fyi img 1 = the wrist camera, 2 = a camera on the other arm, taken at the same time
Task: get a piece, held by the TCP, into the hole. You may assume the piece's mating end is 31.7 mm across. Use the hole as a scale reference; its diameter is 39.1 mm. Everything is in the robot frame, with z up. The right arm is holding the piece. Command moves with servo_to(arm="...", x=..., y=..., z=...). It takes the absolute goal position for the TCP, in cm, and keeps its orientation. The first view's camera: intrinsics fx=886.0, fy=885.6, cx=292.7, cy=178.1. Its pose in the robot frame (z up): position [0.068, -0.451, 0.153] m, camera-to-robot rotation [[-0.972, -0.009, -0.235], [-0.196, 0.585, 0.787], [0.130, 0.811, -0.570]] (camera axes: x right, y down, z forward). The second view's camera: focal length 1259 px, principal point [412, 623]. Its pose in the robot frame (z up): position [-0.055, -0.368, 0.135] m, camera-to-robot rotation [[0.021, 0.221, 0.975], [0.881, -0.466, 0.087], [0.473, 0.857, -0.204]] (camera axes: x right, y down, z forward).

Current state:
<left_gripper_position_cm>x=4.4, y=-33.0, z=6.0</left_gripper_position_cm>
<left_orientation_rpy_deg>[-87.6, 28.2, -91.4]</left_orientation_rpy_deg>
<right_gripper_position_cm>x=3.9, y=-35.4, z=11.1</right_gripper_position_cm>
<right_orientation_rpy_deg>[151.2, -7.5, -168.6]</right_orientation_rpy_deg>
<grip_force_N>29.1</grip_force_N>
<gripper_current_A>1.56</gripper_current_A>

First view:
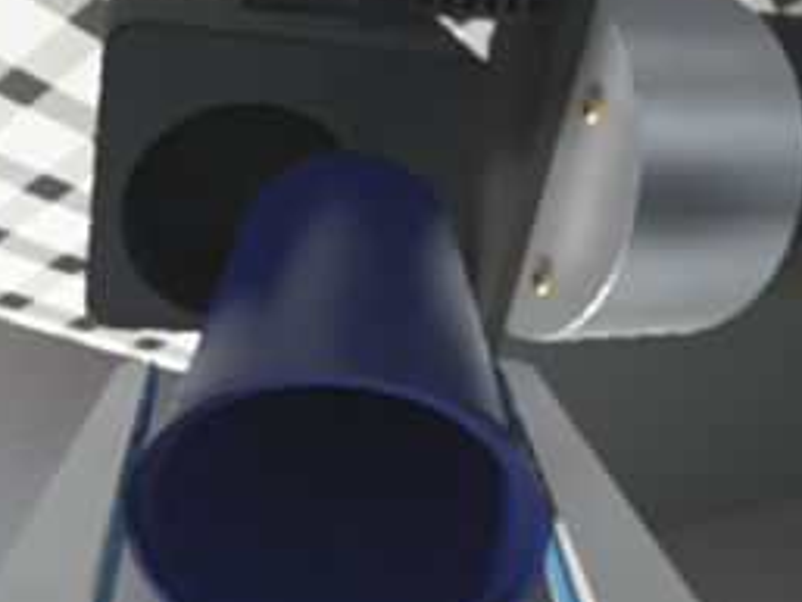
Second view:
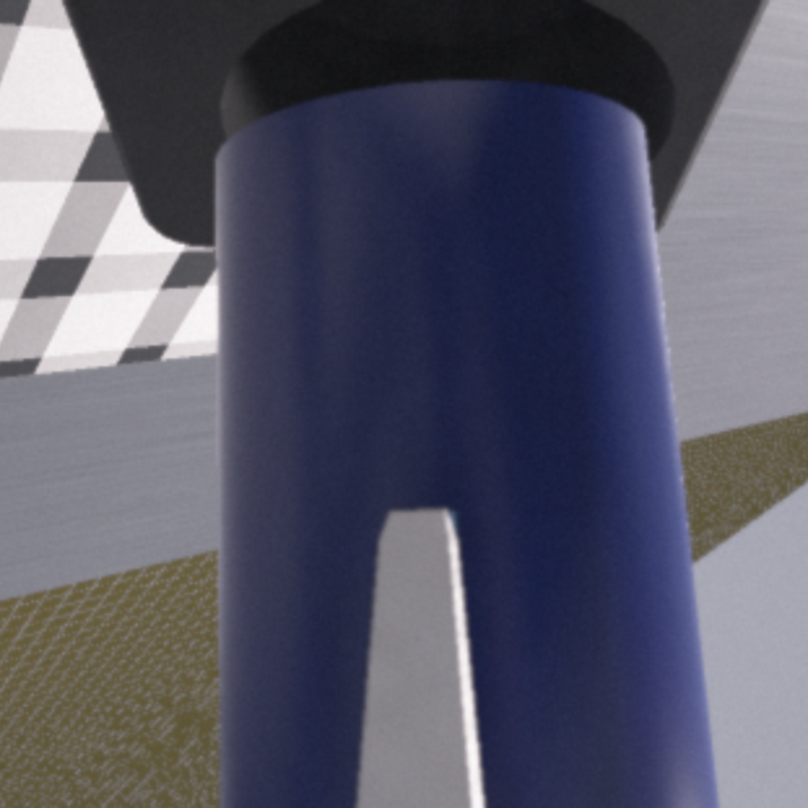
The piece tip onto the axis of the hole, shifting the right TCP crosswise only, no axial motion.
servo_to(arm="right", x=5.3, y=-35.2, z=11.1)
